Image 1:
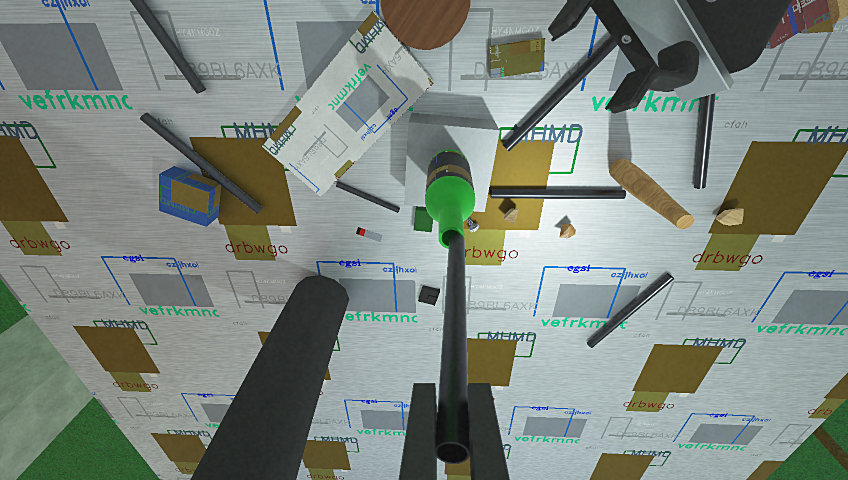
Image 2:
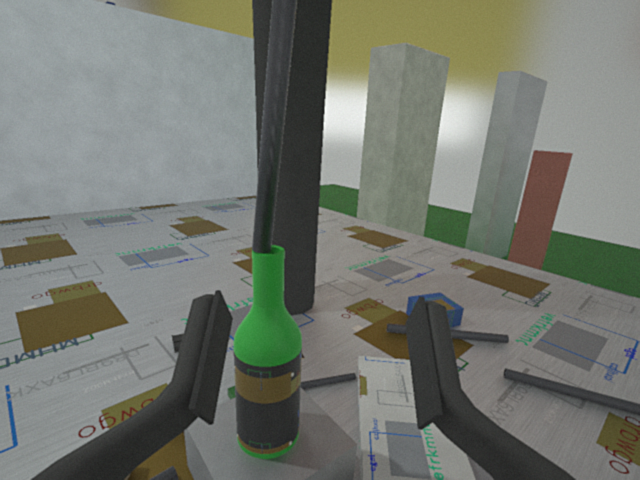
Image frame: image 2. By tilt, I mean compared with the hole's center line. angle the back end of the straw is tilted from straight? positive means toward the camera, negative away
+3°
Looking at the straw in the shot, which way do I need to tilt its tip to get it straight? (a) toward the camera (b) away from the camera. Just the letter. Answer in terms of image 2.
a
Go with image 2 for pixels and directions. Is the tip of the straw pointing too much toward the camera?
No
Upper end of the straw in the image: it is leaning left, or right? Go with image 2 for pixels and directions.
right
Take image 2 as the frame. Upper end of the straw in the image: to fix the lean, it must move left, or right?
left
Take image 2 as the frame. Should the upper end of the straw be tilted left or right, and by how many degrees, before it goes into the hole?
Left, 5 degrees
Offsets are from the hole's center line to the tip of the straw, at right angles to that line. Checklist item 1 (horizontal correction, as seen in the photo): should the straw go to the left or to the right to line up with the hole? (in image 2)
Right
